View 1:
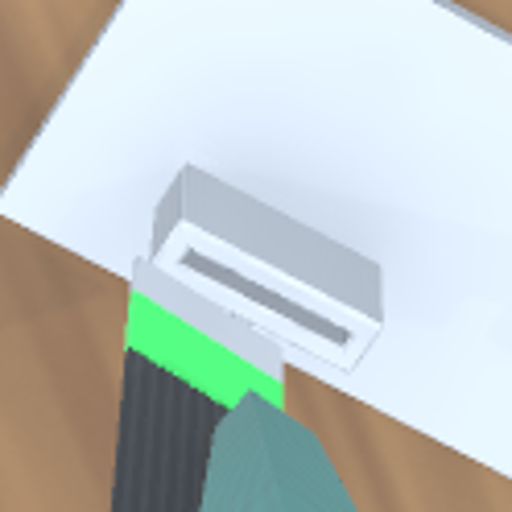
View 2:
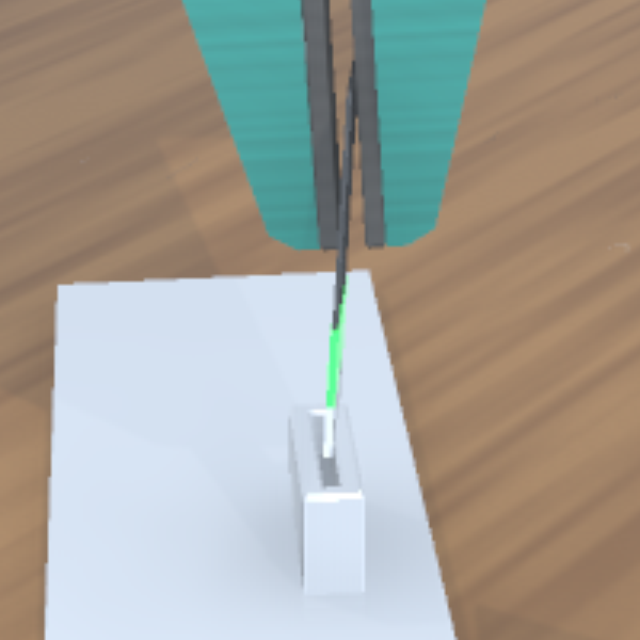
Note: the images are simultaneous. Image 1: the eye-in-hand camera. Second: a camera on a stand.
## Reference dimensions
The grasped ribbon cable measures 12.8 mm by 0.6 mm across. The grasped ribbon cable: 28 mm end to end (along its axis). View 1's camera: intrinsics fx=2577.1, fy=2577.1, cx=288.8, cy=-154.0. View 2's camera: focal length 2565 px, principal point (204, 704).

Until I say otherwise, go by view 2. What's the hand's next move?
Swing the grasped ribbon cable's rear end 4 degrees to the left and 3 degrees nearer to the camera, pivoting on its tip. Turn it 8 degrees anticlockwise, as seen from its rear end. Shift the grasped ribbon cable 4.4 mm further from the camera. Then push it straight in.
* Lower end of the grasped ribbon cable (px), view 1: (209, 304)
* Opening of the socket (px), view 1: (266, 300)
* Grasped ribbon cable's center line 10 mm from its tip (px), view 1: (204, 396)
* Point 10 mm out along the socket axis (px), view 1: (263, 379)
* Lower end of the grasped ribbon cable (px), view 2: (332, 425)
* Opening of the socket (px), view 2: (325, 447)
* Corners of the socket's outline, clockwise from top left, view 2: (311, 411), (327, 410), (340, 484), (323, 485)
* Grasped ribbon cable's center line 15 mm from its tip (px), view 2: (343, 237)
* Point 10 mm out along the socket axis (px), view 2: (324, 330)
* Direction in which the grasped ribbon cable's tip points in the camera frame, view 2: [-0.03, 0.88, 0.48]
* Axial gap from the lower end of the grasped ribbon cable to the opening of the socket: 4.0 mm
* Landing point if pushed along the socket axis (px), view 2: (332, 471)
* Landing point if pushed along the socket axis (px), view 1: (211, 274)
